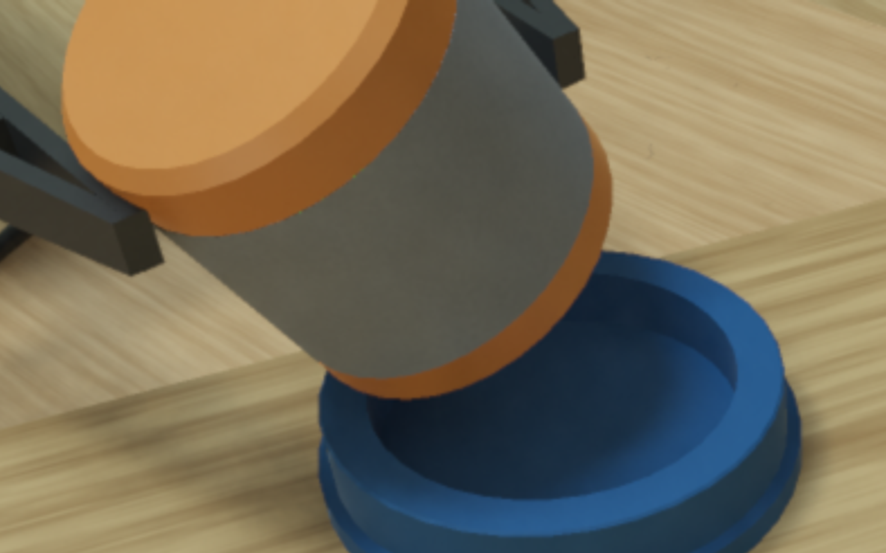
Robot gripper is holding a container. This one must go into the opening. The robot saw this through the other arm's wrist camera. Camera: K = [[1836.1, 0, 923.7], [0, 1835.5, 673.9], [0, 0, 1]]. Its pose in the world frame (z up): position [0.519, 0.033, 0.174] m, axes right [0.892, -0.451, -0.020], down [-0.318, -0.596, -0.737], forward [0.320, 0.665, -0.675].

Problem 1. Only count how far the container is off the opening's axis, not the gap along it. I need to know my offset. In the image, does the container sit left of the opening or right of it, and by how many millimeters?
Left of it, 9.1 mm

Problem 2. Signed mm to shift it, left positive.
-9.1 mm

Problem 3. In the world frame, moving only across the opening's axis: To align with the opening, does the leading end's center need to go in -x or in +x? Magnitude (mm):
+x, 6.3 mm

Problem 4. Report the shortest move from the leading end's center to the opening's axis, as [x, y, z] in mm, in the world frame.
[6.3, -13.8, -1.2]

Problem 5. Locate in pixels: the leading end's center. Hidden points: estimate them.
[461, 249]

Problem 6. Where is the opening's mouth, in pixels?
[553, 378]

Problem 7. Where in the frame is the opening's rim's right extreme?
[734, 352]

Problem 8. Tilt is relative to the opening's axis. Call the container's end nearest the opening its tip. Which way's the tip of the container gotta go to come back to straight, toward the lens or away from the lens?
Toward

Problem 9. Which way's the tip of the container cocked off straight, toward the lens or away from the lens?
Away

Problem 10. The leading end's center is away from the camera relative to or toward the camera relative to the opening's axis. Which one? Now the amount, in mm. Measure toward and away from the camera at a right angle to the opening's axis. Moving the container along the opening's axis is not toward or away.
away, 12.2 mm

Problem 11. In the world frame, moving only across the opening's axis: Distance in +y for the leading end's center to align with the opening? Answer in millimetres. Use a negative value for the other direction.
-13.8

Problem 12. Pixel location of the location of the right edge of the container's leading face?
[603, 182]

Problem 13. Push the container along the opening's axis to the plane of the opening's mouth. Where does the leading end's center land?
[478, 335]

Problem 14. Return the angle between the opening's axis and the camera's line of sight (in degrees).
53°

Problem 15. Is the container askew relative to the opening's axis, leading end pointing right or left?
right

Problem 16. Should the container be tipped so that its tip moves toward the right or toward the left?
Its tip should move toward the left.

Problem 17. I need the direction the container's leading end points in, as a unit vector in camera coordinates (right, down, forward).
[0.33, 0.37, 0.87]

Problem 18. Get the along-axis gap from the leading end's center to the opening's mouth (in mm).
13.9 mm

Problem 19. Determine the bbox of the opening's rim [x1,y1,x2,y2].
[367, 272, 737, 499]

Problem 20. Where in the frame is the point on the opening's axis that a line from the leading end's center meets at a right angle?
[540, 293]
